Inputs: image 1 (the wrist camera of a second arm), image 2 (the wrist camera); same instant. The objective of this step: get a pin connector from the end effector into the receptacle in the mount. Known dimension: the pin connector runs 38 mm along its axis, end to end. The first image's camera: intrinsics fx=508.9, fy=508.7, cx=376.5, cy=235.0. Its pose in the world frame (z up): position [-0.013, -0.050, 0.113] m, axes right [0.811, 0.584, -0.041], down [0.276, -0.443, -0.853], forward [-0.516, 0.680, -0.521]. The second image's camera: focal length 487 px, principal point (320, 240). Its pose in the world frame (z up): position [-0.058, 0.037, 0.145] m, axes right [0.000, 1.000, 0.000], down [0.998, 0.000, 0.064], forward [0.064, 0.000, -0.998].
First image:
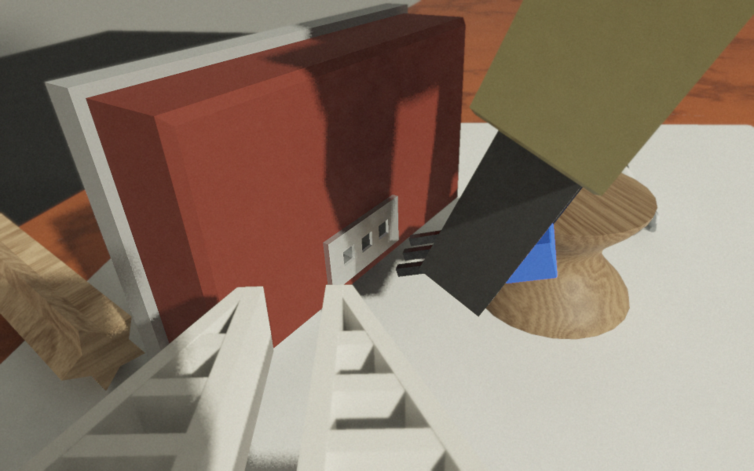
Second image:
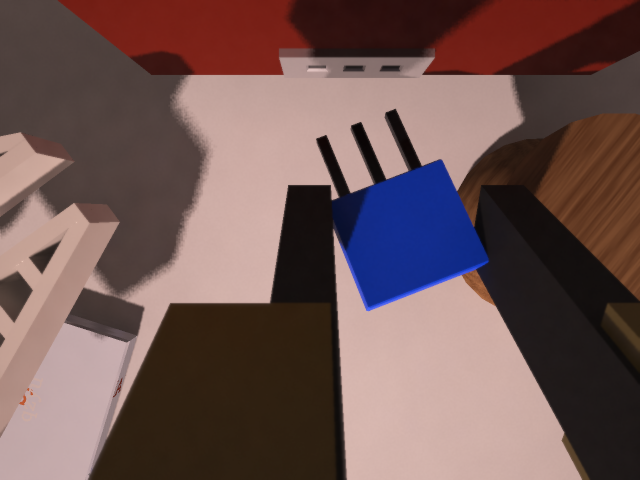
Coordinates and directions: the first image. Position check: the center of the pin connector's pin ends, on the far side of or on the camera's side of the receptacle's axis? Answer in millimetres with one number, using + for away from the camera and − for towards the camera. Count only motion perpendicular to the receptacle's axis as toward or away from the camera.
0.4
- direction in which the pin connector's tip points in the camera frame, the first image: [-0.92, 0.15, 0.36]

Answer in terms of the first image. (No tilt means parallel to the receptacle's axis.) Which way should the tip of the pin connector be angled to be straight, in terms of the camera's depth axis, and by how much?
Away from the camera, 7°

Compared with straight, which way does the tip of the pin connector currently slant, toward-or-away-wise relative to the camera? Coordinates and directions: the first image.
Toward the camera

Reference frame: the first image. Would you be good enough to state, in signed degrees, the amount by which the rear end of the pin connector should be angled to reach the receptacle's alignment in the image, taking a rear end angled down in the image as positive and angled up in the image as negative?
+26°

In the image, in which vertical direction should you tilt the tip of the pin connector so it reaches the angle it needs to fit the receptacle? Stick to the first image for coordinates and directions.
Up
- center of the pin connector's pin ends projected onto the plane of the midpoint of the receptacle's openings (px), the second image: (356, 68)
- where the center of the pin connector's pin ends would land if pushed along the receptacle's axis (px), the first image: (367, 241)
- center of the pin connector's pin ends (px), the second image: (355, 126)
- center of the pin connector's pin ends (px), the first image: (404, 254)
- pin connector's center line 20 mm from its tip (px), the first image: (479, 244)
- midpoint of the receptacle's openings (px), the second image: (354, 68)

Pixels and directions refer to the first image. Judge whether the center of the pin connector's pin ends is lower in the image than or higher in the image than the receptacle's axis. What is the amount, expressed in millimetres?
0.1 mm higher
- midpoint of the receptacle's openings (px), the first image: (367, 242)
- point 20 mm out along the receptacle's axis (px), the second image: (353, 162)
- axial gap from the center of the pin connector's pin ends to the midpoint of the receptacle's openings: 12.2 mm
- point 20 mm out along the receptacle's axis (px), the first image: (429, 264)

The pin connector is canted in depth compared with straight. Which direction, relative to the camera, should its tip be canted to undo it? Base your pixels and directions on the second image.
Toward the camera

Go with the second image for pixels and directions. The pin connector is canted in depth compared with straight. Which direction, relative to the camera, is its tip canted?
Away from the camera
